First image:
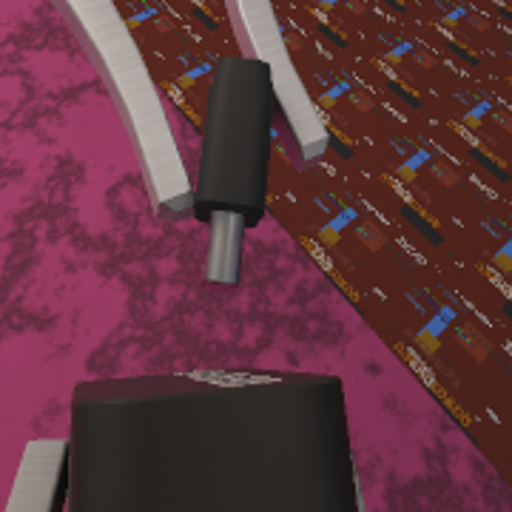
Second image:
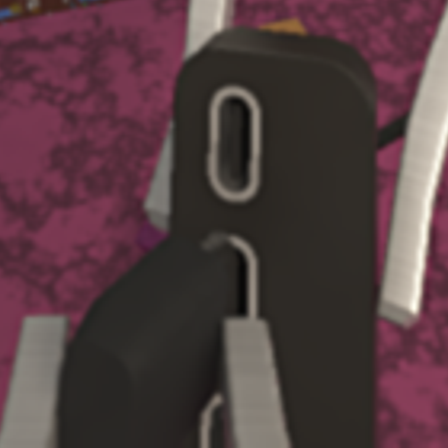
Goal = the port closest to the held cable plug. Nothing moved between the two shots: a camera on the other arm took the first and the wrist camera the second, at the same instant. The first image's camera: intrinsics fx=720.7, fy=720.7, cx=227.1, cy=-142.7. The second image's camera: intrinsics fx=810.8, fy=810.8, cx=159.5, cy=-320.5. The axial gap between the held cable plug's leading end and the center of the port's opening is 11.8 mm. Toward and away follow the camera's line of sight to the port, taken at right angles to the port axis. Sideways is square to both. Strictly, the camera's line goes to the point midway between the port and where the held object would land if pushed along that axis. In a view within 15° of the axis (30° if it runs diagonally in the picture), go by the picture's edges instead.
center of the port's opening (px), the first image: (218, 376)
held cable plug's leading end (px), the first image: (219, 287)
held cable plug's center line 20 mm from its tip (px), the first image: (233, 156)
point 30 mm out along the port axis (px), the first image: (208, 173)
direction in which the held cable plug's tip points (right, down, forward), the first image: [-0.12, 0.81, -0.57]
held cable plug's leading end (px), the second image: (216, 285)
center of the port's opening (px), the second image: (230, 296)
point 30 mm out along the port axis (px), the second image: (180, 419)
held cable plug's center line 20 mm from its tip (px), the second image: (152, 355)
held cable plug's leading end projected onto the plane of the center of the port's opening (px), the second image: (232, 248)
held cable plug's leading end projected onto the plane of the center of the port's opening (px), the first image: (224, 378)

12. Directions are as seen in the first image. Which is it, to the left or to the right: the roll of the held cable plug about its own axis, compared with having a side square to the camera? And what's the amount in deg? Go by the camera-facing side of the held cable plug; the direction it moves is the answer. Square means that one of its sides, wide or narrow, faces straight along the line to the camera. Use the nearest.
right, 2.3 deg

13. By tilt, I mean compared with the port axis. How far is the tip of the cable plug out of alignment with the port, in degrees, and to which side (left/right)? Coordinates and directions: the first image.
10.6 degrees, left

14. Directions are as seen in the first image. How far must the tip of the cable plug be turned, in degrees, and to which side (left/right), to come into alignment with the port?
10.6 degrees, right

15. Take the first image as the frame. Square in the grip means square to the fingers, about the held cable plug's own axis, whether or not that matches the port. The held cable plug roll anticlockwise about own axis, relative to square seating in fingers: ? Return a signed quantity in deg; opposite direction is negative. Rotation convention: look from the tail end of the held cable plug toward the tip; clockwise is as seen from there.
-8.2

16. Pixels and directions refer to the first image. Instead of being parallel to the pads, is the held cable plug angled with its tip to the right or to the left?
left

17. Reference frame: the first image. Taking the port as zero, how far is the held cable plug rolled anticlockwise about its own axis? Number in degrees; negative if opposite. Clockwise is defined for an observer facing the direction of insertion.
-6.3

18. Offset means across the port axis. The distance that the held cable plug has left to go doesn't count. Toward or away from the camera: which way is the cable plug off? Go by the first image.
Toward the camera

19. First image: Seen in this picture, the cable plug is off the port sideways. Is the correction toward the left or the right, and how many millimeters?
Toward the left, 0.9 mm

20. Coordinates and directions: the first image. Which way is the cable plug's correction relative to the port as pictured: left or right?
Left
